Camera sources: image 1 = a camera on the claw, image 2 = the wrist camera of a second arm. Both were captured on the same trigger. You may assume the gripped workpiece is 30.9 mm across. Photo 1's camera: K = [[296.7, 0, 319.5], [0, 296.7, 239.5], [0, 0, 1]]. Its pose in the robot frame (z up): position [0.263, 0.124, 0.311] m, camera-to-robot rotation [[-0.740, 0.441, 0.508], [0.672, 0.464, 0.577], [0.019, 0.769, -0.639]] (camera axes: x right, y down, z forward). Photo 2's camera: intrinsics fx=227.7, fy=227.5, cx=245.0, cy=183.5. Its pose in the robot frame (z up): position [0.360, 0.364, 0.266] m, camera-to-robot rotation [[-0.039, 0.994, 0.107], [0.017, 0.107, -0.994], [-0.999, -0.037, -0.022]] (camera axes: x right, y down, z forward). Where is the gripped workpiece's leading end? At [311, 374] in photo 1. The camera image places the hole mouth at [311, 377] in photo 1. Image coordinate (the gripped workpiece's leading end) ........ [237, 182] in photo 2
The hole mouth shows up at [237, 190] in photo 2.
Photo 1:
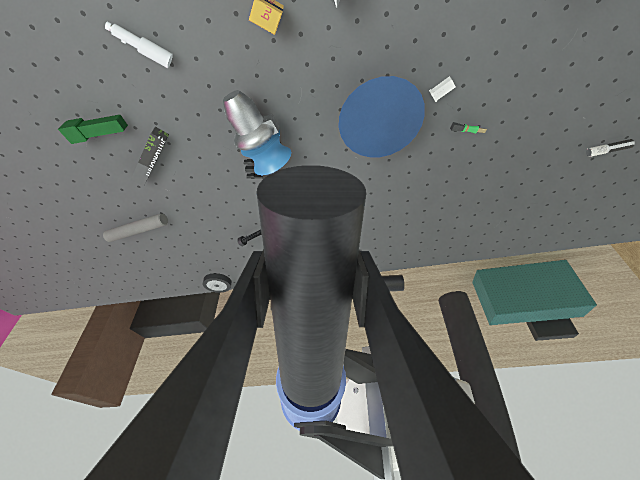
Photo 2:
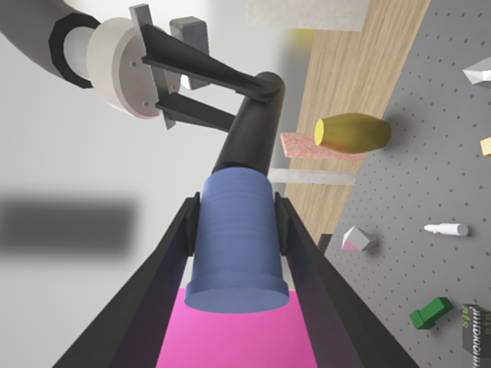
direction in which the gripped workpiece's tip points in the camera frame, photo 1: [-0.02, 0.78, 0.63]
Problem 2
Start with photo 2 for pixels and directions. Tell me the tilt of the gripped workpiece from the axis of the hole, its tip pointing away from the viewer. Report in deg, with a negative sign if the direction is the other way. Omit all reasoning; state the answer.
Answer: 0
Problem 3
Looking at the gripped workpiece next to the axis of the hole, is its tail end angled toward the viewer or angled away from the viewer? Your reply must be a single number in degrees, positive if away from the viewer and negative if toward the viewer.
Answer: 0
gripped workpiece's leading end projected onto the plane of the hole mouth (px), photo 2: [237, 191]
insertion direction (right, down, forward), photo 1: [-0.02, 0.61, 0.79]
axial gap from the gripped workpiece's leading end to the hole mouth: 6.3 mm
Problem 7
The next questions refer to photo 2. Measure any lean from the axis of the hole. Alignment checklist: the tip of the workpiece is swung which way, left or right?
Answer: left
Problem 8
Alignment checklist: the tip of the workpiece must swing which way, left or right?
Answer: right
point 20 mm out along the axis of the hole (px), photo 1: [311, 367]
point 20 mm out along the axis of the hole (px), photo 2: [237, 164]
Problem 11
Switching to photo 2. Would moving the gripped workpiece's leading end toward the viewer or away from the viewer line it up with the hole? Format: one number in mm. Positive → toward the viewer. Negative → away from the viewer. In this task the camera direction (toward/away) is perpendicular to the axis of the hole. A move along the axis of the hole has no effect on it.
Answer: 0.1
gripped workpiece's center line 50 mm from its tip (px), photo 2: [254, 128]
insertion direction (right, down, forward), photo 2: [0.02, 0.76, -0.64]
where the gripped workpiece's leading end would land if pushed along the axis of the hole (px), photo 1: [311, 377]
